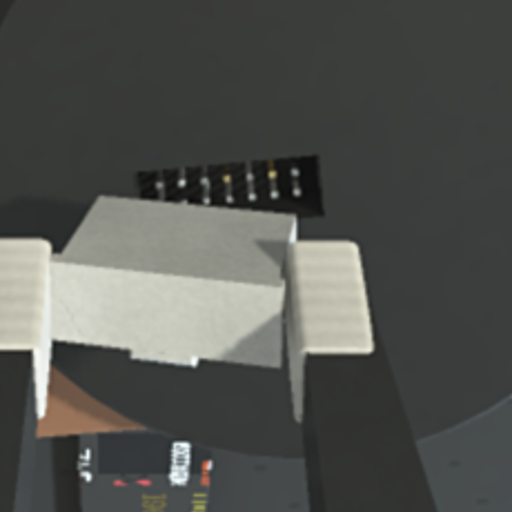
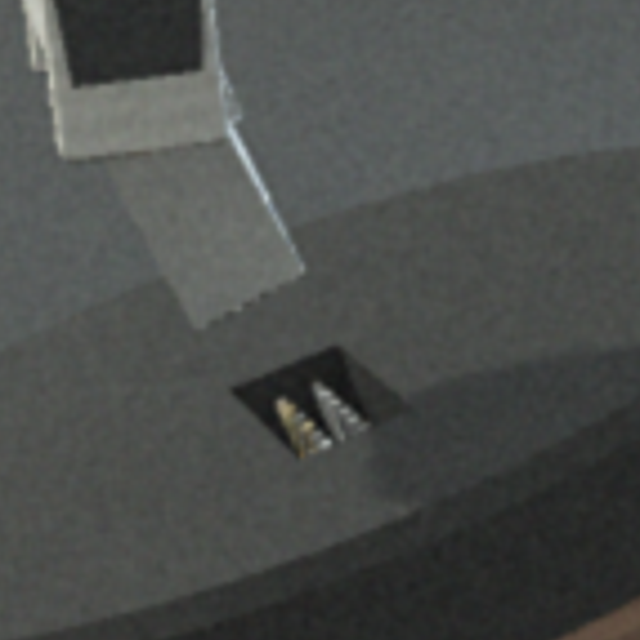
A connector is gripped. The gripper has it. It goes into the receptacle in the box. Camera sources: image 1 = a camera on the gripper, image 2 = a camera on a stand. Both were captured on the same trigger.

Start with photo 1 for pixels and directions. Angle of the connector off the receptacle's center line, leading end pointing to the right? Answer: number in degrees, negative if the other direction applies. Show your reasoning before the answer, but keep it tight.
Leading end at (196, 237)
20 mm back along its center line: (162, 313)
If it were straight, that would be at (199, 336)
The difference has a component of 35.6 px to the left
At about 9.34 px/mm, that's 35.6 / 9.34 = 3.8 mm
Its back end leans asin(3.8 / 20) = 11° that way, so its leading end points to the right
So: 11

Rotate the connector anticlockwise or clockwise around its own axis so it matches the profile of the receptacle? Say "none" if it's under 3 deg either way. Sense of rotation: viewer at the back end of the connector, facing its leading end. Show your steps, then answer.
Across its leading end, its midline runs from (100, 227) to (295, 248)
Matched to the receptacle, that would run from (100, 238) to (295, 237)
So it's rolled about 7° clockwise
So: anticlockwise

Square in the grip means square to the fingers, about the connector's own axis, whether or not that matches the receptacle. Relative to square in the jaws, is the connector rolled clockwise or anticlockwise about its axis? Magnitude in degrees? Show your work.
Across its leading end, its midline runs from (100, 227) to (295, 248)
Square in the fingers, that would run from (100, 229) to (295, 247)
So it's rolled about 1° clockwise
So: 1 deg clockwise

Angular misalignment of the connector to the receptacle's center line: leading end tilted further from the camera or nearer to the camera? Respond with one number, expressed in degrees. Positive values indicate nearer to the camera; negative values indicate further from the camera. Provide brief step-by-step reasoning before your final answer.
Leading end at (196, 237)
20 mm back along its center line: (162, 313)
If it were straight, that would be at (199, 336)
The difference has a component of 20.9 px nearer to the camera
At about 8.18 px/mm, that's 20.9 / 8.18 = 2.6 mm
Its back end leans asin(2.6 / 20) = 7° that way, so its leading end points further from the camera
So: -7

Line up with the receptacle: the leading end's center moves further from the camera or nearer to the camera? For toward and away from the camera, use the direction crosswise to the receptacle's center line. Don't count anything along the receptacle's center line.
further

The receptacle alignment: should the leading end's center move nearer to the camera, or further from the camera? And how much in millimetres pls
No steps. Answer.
2.5 mm further

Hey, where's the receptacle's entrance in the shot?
(228, 194)

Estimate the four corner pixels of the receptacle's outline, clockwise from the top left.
(131, 172), (318, 154), (325, 216), (140, 233)

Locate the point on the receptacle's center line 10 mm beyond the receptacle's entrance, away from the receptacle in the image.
(231, 234)

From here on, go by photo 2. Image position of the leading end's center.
(221, 238)

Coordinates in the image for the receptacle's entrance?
(318, 399)

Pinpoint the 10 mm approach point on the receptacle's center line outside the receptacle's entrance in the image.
(269, 274)

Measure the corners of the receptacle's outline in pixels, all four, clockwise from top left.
(227, 389), (337, 343), (415, 409), (297, 459)

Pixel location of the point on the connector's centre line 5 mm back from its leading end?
(190, 181)

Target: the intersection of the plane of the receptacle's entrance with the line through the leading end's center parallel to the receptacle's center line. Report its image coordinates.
(295, 426)

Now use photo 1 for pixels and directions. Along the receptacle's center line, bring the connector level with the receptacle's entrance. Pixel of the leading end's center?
(194, 178)

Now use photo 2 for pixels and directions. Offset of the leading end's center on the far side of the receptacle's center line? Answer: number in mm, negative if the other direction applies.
-4.5

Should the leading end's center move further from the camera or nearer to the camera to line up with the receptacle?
further
